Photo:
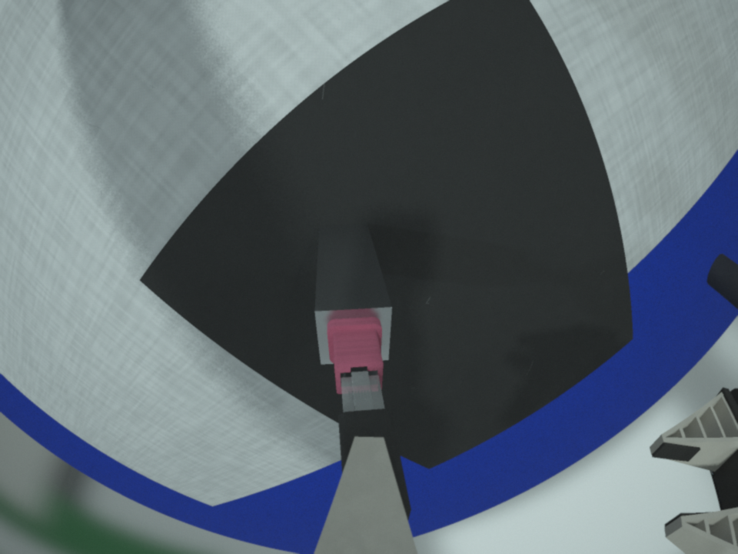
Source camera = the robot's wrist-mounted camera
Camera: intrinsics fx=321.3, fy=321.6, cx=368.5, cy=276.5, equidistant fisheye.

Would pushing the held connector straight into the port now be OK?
Yes. It's lined up and straight, so guide it straight in.
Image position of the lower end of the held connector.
x=359, y=382
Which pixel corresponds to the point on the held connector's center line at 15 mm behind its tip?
x=364, y=421
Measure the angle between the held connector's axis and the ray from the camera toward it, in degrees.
49.4 degrees
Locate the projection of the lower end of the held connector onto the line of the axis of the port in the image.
x=359, y=382
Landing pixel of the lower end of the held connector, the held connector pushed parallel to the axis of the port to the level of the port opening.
x=359, y=378
